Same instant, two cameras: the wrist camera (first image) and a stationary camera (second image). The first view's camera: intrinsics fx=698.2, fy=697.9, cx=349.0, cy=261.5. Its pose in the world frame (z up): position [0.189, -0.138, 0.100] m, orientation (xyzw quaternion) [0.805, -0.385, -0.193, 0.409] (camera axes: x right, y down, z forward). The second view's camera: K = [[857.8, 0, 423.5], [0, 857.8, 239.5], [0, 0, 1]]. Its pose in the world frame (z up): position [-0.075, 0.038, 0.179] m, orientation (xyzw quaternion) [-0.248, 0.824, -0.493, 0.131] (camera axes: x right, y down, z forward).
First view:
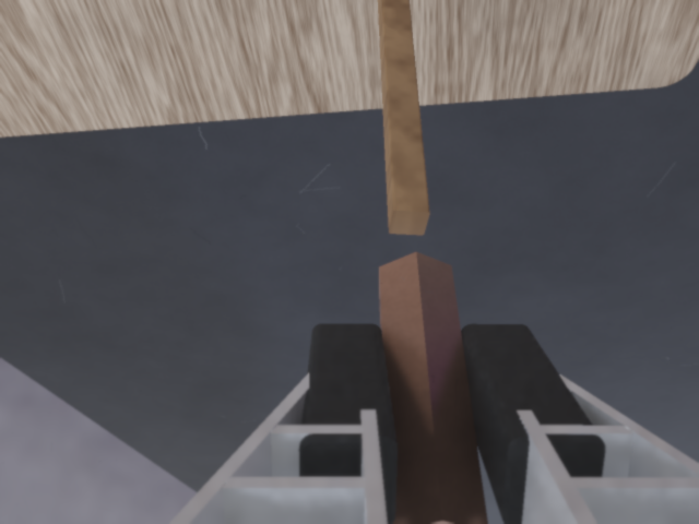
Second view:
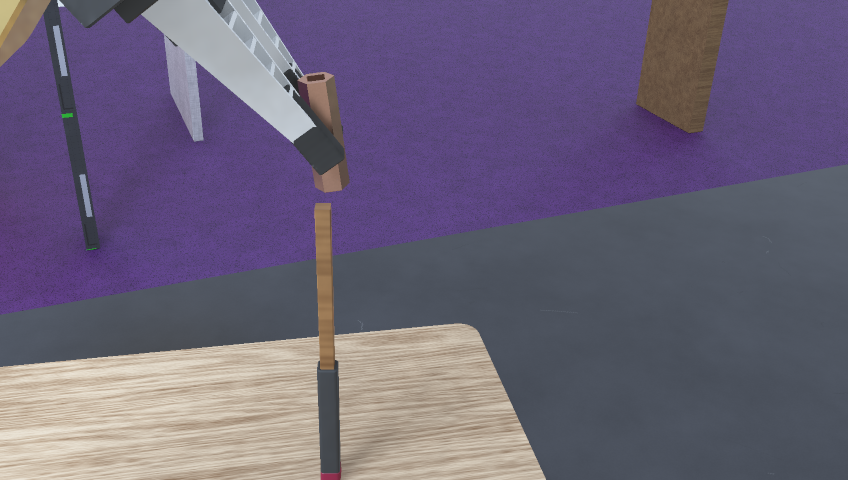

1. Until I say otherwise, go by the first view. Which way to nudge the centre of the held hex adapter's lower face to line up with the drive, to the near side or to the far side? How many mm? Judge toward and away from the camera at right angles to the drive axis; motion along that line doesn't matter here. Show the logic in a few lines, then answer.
The first view: leading end at (414, 278), drive at (408, 223)
The second view: leading end at (332, 185), drive at (322, 206)
Let g be the gap along the axis, d the offset away from the first view's camera, and s the offset to the right in the first view
s ≈ 0.3 mm
In the first view it looks 9.6 mm out along the axis: 0.77 g + 0.63 d = 9.6
In the second view it looks 4.2 mm across the axis (right is positive): 0.99 d - 0.11 s = 4.2
Solving: g = 9.0 mm, d = 4.3 mm
Answer: near side, 4.3 mm
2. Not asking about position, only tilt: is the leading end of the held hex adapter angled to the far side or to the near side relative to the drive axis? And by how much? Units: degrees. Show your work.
Leading end at (414, 278)
30 mm back along its center line: (428, 436)
If it were straight, that would be at (426, 447)
The difference has a component of 9.4 px to the near side
At about 2.65 px/mm, that's 9.4 / 2.65 = 3.5 mm
Its rear end leans asin(3.5 / 30) = 7° that way, so its leading end points to the far side
Answer: far side, 7°
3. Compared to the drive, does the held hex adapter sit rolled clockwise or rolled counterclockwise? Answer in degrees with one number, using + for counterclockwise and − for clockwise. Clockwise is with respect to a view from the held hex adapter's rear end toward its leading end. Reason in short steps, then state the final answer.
Across its leading end, its midline runs from (379, 279) to (449, 278)
Matched to the drive, that would run from (379, 276) to (449, 280)
So it's rolled about 7° counterclockwise
Answer: 7
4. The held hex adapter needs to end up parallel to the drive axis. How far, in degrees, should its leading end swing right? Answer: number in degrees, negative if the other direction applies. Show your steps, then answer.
Leading end at (414, 278)
30 mm back along its center line: (428, 436)
If it were straight, that would be at (426, 447)
The difference has a component of 2.8 px right
At about 6.98 px/mm, that's 2.8 / 6.98 = 0.4 mm
Its rear end leans asin(0.4 / 30) = 1° that way, so its leading end points left
Answer: 1
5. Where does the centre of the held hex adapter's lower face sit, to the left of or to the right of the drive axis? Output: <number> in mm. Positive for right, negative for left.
0.3
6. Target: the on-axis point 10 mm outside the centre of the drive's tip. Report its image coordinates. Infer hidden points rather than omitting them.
(412, 269)
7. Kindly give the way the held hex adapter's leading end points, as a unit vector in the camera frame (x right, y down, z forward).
[0.00, -0.73, 0.68]
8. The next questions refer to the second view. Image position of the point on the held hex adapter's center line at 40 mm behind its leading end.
(317, 90)
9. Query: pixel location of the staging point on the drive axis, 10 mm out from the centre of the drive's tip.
(322, 184)
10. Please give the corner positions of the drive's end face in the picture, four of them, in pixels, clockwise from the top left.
(315, 202), (331, 203), (330, 210), (314, 209)
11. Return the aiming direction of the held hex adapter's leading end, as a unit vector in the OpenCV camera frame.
[0.09, 0.87, 0.49]
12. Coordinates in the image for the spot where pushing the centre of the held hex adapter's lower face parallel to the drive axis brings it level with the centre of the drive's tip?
(333, 205)
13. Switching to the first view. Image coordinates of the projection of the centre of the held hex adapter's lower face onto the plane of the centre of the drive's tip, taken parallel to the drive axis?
(411, 237)
